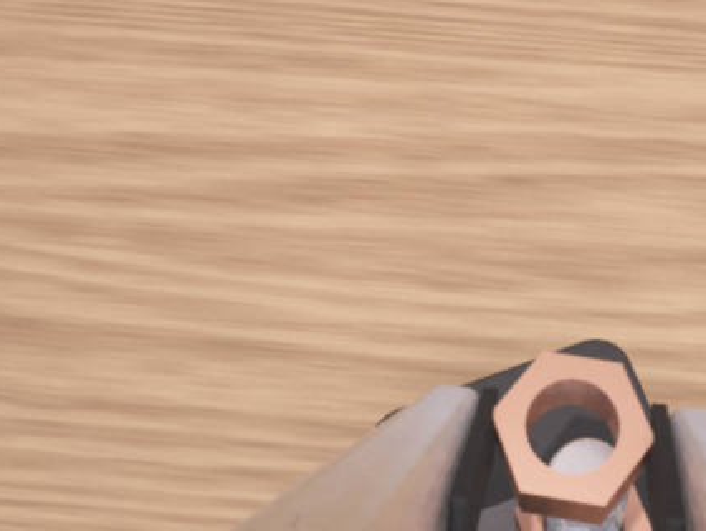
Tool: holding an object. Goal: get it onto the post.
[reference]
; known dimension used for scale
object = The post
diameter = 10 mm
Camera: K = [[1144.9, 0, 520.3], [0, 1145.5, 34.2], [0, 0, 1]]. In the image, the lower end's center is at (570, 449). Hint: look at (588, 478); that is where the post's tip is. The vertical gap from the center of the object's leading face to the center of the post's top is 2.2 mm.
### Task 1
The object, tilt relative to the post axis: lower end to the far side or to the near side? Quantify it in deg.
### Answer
0°

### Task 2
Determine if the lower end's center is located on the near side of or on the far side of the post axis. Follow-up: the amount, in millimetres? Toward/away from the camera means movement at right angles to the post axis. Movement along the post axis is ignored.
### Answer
2 mm to the far side
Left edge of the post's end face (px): (548, 473)
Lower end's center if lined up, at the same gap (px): (589, 473)
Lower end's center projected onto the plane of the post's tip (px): (570, 455)
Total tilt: 0°
